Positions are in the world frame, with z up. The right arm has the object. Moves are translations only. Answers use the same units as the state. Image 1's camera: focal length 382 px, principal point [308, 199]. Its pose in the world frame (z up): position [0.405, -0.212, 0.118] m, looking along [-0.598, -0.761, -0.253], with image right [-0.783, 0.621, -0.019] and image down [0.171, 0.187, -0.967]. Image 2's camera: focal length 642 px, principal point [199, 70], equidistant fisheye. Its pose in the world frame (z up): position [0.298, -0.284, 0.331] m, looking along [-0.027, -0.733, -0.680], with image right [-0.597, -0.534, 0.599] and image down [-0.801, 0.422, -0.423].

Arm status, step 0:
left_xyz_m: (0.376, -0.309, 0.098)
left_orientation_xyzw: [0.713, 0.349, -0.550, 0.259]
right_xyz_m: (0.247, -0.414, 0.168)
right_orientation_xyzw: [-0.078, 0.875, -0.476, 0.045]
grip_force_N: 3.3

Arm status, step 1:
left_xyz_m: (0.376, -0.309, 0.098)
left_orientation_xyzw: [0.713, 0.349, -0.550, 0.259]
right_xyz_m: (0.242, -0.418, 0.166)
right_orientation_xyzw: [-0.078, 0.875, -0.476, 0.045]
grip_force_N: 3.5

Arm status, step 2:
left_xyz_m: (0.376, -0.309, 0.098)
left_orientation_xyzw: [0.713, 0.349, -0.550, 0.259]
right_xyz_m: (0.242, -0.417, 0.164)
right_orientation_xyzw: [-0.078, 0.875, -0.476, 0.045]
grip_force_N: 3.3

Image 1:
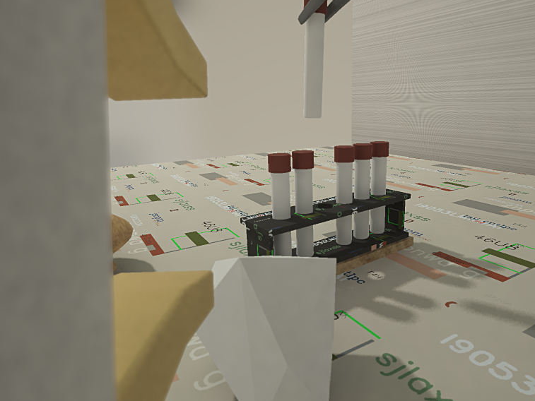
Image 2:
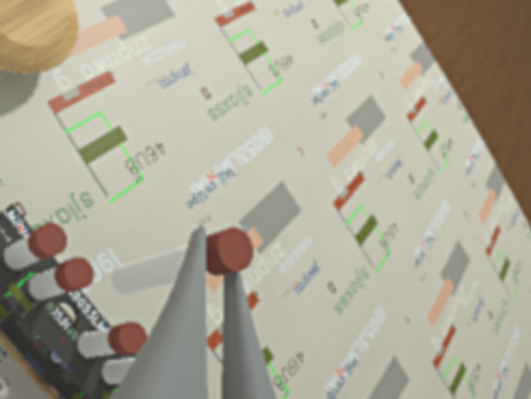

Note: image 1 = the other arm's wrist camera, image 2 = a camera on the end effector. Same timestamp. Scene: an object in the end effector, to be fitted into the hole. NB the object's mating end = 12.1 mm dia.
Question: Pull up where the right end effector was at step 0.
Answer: (0.247, -0.414, 0.168)
